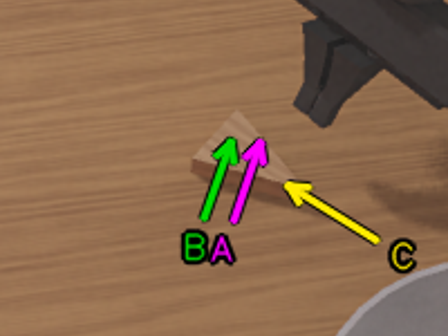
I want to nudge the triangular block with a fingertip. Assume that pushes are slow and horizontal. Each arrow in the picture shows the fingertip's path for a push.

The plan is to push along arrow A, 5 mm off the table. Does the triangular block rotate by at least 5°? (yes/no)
yes
